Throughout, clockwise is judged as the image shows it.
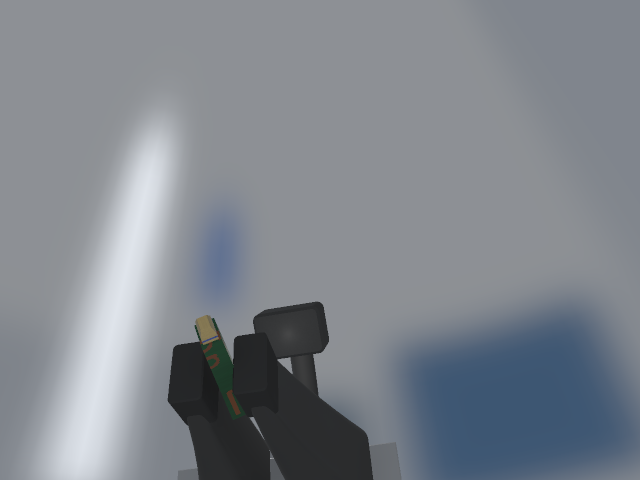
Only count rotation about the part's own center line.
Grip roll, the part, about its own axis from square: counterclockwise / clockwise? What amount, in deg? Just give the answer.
19 deg counterclockwise

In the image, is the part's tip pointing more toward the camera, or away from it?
Toward
